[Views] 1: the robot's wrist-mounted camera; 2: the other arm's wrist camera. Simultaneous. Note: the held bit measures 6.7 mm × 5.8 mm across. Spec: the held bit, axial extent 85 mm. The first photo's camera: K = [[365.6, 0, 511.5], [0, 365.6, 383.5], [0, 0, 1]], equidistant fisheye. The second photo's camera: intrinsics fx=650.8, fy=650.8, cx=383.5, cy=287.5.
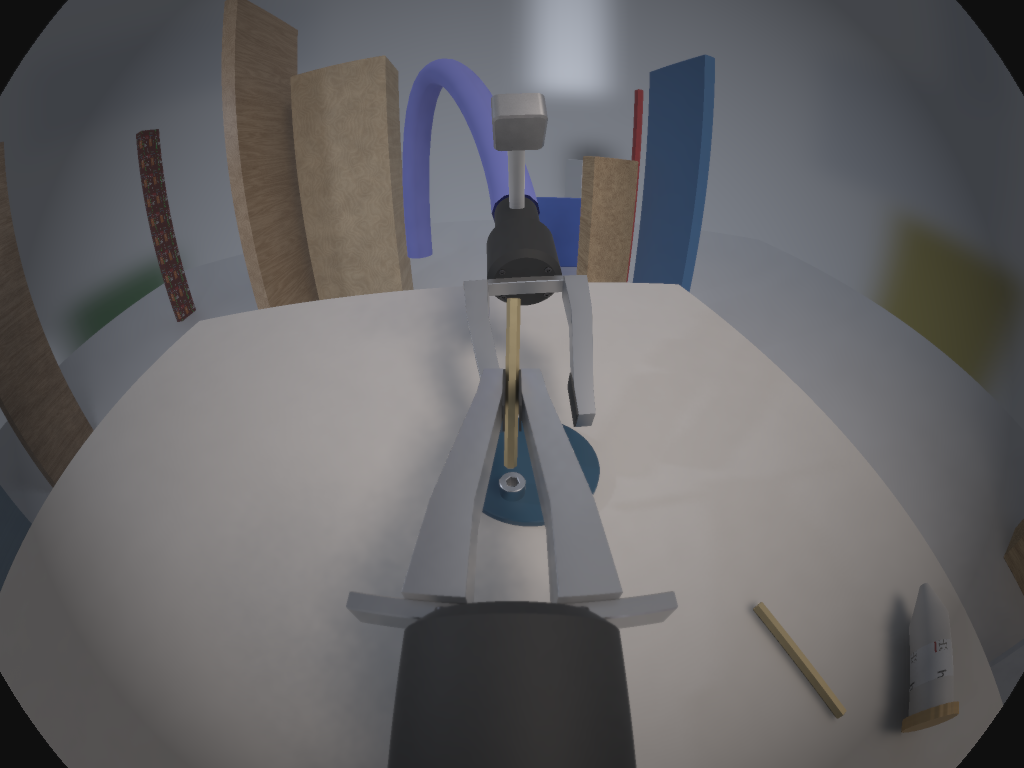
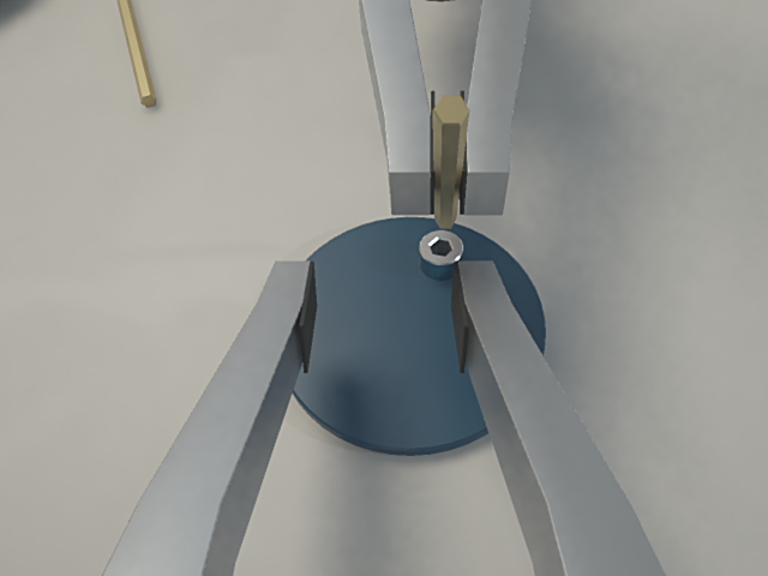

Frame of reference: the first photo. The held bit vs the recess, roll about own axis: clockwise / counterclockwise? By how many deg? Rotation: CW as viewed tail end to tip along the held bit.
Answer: counterclockwise, 13°
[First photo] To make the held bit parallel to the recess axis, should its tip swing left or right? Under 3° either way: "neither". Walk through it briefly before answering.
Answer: Tip at [510, 466]
50 mm back along its center line: [512, 369]
If it were straight, that would be at [510, 387]
The difference has a component of 2.2 px right
At about 2.19 px/mm, that's 2.2 / 2.19 = 1.0 mm
Its tail end leans asin(1.0 / 50) = 1° that way, so its tip points left
So: neither
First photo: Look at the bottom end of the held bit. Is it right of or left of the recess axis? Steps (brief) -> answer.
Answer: Tip at [510, 466], recess at [512, 481]
Gap along the axis ≈ 13.0 mm
Pushed straight in, it lands at [510, 482]
Its miss has a component of 1.8 px left
Scale that way ≈ 1.85 px/mm
Offset = 1.8 / 1.85 = 1.0 mm
So: left
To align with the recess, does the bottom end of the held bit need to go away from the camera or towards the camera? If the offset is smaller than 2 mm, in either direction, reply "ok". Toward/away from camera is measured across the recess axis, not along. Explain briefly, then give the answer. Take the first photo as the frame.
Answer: The first photo: tip at [510, 466], recess at [512, 481]
The second photo: tip at [445, 219], recess at [441, 246]
Let g be the gap along the axis, d the offset away from the first photo's camera, and s the offset to the right in the first photo
s ≈ -1.0 mm
In the first photo it looks 7.7 mm out along the axis: 0.64 g + 0.77 d = 7.7
In the second photo it looks 8.5 mm out along the axis: 0.61 g - 0.79 d - 0.03 s = 8.5
Solving: g = 12.9 mm, d = -0.7 mm
So: ok
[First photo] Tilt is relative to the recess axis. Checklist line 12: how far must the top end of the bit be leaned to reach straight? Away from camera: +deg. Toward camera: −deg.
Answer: -26°
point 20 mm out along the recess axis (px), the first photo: [512, 456]
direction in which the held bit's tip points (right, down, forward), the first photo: [-0.02, 0.99, 0.16]
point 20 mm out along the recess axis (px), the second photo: [442, 206]
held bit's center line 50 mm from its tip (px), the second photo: [448, 169]
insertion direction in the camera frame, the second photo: [0.05, 0.55, 0.83]
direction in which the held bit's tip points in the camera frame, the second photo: [0.08, 0.13, 0.99]
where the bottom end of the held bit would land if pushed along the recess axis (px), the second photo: [444, 245]
